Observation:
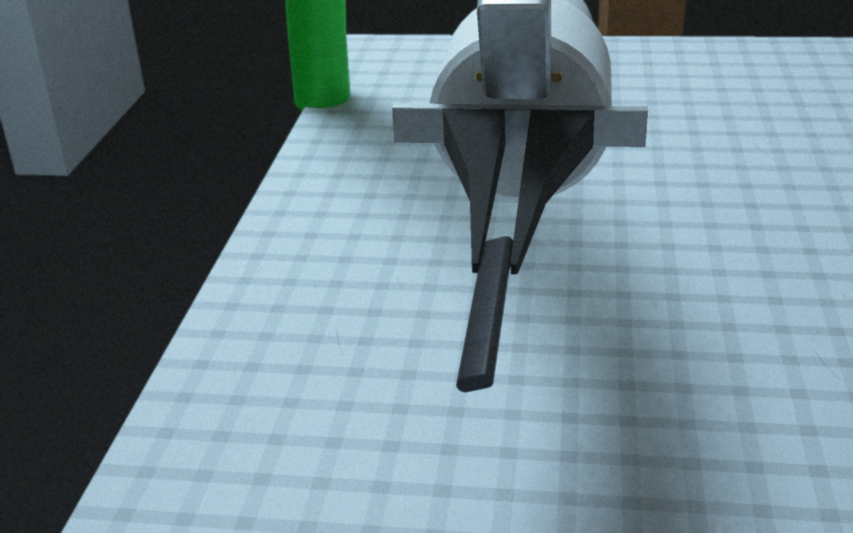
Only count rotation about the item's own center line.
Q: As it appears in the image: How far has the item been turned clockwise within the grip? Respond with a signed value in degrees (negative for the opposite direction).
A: -17.7
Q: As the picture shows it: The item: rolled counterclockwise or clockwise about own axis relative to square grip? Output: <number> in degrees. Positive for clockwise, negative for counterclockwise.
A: -17.7
